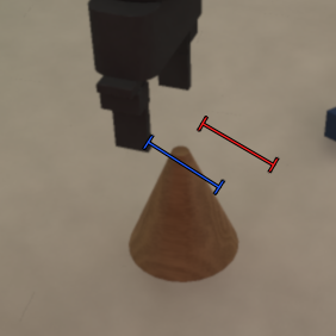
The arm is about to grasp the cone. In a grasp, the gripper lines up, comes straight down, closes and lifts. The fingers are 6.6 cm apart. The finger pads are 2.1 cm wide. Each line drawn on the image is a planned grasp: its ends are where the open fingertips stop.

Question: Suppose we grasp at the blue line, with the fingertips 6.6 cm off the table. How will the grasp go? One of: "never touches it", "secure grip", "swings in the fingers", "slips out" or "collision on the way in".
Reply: secure grip
